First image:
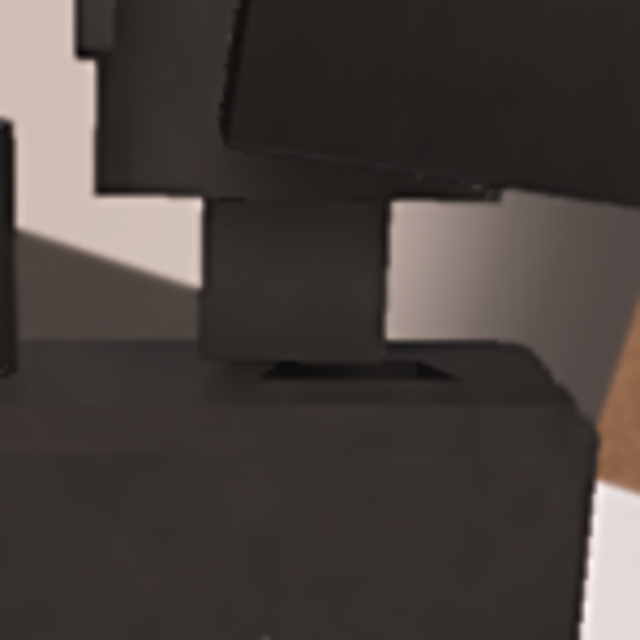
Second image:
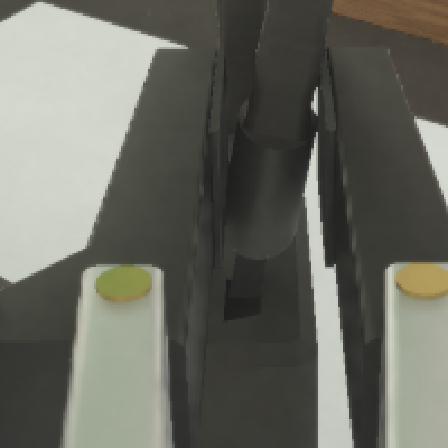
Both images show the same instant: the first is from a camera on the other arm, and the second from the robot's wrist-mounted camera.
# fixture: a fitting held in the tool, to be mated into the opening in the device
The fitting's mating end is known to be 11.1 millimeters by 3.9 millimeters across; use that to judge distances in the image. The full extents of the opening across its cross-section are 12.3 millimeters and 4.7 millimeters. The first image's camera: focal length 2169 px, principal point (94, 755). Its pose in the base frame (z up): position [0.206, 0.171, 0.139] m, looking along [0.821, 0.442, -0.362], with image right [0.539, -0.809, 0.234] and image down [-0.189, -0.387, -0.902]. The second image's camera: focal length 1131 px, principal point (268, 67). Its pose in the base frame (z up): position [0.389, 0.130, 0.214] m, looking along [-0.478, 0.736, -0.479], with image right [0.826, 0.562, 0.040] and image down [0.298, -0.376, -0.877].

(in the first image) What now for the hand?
Swing the fitting's back end 11° toward the camera, pivoting on its tip. Roll it 4° counterclockwise, as seen from its back end. Shift the fitting 0.4 cm right. Then slide it straight in.
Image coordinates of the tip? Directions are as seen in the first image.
(290, 359)
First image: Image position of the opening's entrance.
(354, 369)
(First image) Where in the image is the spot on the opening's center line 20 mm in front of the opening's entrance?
(372, 17)
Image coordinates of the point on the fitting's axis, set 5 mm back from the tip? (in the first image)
(293, 274)
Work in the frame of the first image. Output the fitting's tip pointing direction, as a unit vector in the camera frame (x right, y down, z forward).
[-0.02, 0.97, 0.24]
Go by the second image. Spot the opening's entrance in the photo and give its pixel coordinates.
(242, 299)
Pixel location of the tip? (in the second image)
(247, 282)
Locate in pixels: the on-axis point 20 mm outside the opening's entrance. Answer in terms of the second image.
(240, 154)
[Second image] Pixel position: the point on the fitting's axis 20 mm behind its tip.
(273, 144)
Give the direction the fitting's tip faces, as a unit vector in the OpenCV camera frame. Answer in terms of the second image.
[-0.18, 0.95, 0.27]
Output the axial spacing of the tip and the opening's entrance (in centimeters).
0.1 cm
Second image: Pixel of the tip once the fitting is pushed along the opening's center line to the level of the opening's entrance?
(247, 286)
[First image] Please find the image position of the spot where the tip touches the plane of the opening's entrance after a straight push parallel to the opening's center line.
(290, 367)
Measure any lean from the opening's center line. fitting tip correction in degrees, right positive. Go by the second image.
11
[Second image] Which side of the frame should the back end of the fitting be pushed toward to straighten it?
Left
